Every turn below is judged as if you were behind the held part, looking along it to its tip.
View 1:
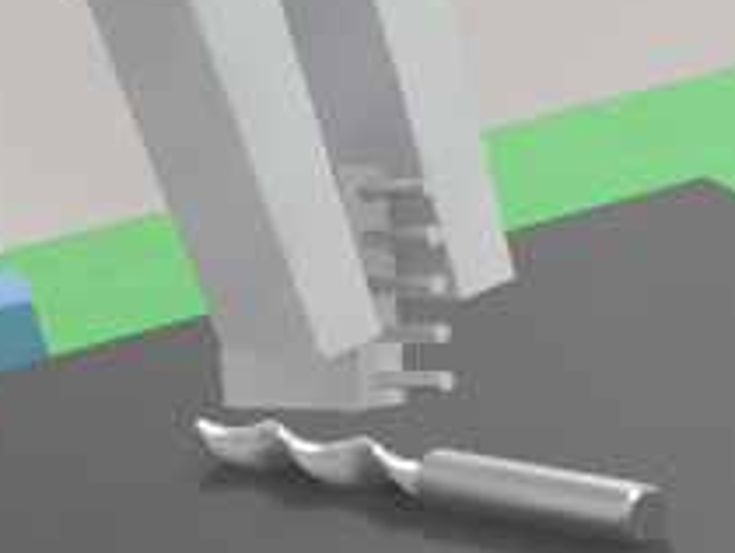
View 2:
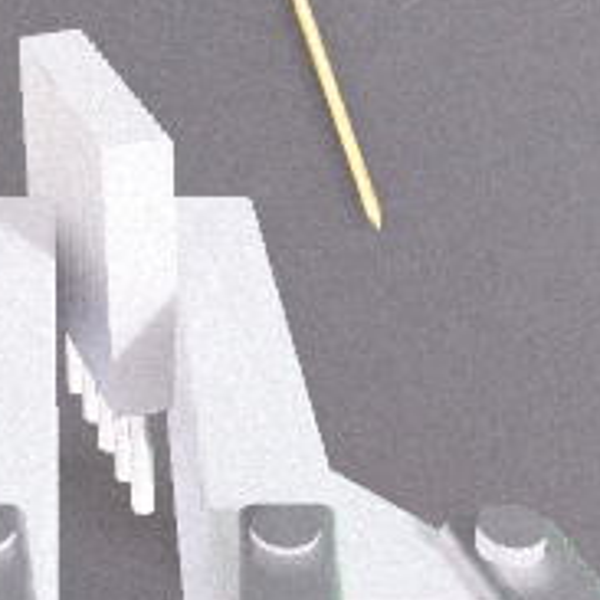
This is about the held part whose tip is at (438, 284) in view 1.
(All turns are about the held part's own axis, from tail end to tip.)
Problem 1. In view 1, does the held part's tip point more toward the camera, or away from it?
Toward
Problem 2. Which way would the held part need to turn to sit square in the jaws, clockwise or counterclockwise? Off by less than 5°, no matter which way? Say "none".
Clockwise
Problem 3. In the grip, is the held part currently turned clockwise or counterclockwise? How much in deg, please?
Counterclockwise, 16°
